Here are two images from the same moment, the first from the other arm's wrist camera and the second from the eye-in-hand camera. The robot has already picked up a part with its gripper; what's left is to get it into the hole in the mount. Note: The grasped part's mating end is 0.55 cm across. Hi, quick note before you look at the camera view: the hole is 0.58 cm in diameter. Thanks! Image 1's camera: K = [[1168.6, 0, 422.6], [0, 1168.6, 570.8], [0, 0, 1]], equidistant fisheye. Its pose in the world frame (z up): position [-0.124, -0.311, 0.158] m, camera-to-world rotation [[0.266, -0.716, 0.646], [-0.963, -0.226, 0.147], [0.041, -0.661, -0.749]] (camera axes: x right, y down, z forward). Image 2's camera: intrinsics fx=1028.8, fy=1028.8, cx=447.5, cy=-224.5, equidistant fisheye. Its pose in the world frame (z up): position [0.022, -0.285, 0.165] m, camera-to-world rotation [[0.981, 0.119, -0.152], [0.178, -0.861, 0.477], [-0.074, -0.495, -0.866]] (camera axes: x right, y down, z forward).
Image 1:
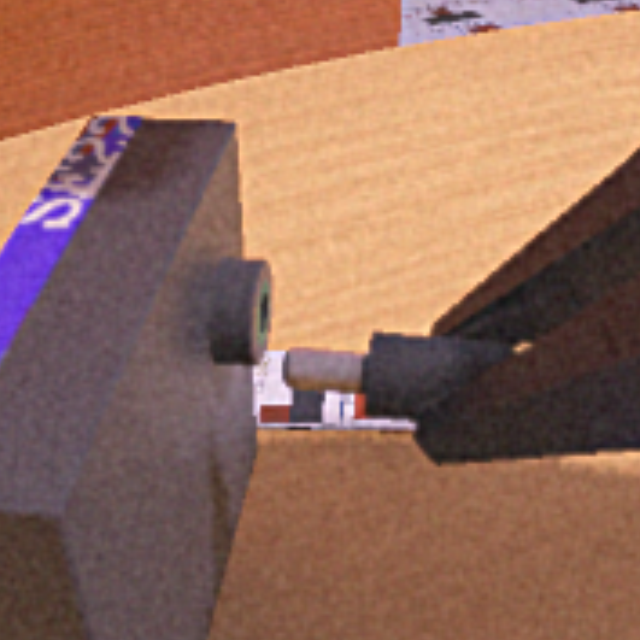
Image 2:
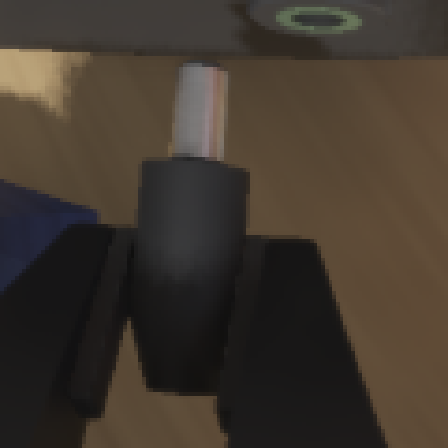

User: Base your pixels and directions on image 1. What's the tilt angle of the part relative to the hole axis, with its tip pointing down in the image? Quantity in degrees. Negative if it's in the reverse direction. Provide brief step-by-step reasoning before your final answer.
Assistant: Tip at (284, 367)
20 mm back along its center line: (439, 381)
If it were straight, that would be at (439, 379)
The difference has a component of 1.1 px down in the image
At about 7.84 px/mm, that's 1.1 / 7.84 = 0.1 mm
Its tail end leans asin(0.1 / 20) = 0° that way
So: 0

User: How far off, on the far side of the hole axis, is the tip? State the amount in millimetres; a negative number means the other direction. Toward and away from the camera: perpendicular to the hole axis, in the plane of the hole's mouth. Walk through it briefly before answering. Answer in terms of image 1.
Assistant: Image 1: tip at (284, 367), hole at (263, 313)
Image 2: tip at (204, 64), hole at (318, 20)
Let g be the gap along the axis, d the offset away from image 1's camera, and s the offset downward in image 1
s ≈ 6.9 mm
In image 1 it looks 3.2 mm out along the axis: 0.98 g + 0.18 d = 3.2
In image 2 it looks -11.8 mm across the axis (right is positive): 0.9 d - 0.44 s = -11.8
Solving: g = 5.1 mm, d = -9.7 mm
So: -9.7
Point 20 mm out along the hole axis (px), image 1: (408, 324)
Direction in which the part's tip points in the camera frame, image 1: [-0.99, -0.10, 0.04]
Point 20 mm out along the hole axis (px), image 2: (311, 210)
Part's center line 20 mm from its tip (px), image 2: (189, 254)
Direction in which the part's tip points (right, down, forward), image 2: [0.01, -0.87, 0.50]
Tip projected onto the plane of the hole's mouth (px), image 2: (208, 17)
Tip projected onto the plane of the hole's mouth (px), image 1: (245, 364)
